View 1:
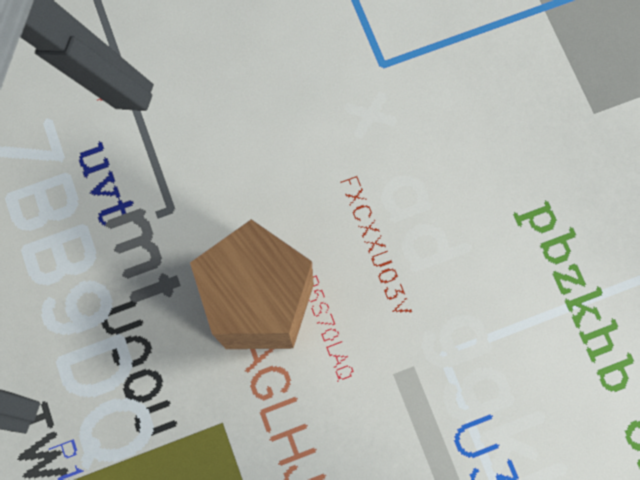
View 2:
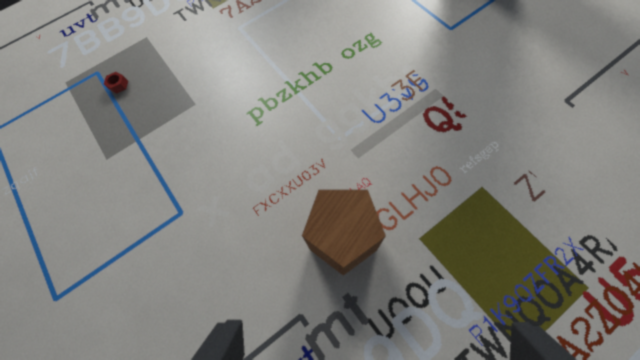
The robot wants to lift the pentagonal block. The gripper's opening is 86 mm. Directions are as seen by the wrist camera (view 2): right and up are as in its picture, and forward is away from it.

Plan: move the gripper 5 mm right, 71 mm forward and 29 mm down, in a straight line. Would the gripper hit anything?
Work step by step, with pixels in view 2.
Path of the gripper's tip: (373, 339) to (360, 326)
Height above the table: 65 mm to -12 mm
After 62 mm, a finger hits the table at (450, 340).
Answer: Yes.

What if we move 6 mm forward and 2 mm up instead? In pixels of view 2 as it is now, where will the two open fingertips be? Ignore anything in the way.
(248, 322) and (499, 324)
